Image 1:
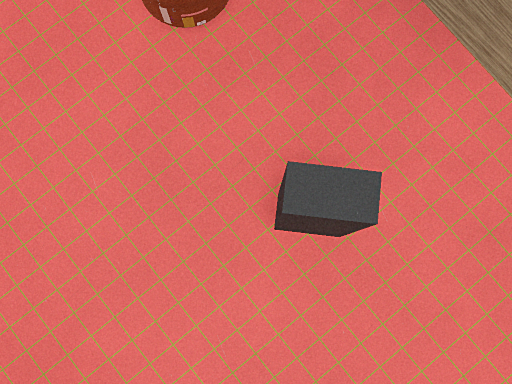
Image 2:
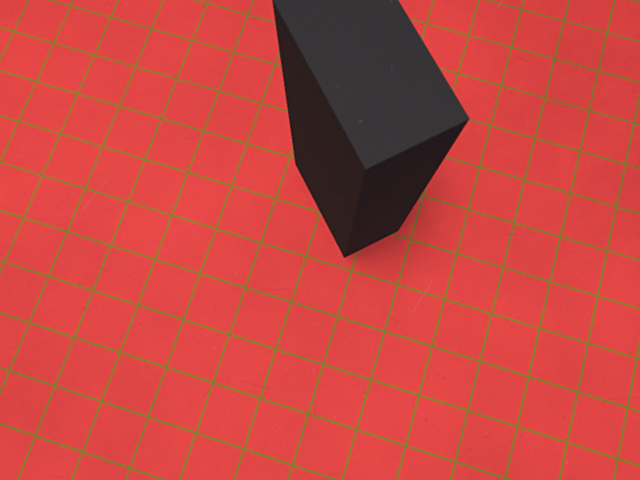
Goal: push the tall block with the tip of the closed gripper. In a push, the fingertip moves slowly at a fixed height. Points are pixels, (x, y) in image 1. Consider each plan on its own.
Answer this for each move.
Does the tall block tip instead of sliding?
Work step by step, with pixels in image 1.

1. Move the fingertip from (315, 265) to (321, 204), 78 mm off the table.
Center of mass: (318, 206)
The push is 78 mm up, and the edge of the base is 14 mm past the center of mass.
Tipping takes table friction over about 0.2, and most tables have more.
Answer: Yes.

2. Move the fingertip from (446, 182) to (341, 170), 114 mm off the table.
Center of mass: (318, 206)
The push is 114 mm up, and the edge of the base is 26 mm past the center of mass.
Tipping takes table friction over about 0.2, and most tables have more.
Answer: Yes.
